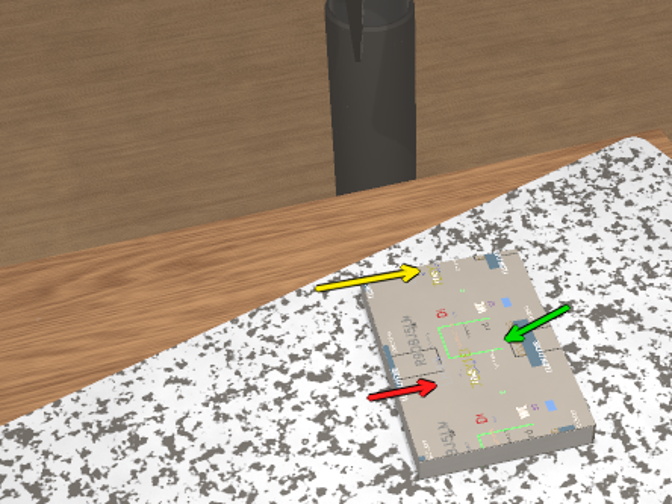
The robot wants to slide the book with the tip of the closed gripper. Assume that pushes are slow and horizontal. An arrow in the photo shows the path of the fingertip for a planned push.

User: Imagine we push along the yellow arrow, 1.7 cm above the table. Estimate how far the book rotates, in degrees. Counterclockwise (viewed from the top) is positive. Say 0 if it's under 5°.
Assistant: -17
